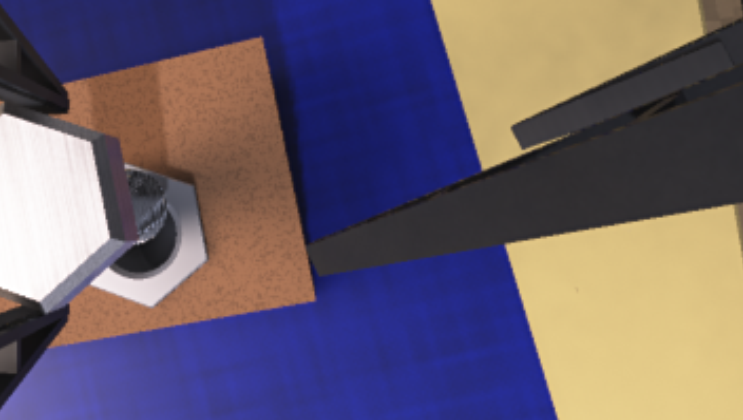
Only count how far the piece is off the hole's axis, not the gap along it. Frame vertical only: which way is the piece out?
Toward the top
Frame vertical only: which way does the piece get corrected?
Toward the bottom
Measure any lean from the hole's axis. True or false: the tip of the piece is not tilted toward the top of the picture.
False
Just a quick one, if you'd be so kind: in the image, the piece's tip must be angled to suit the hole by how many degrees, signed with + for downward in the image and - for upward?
+4°
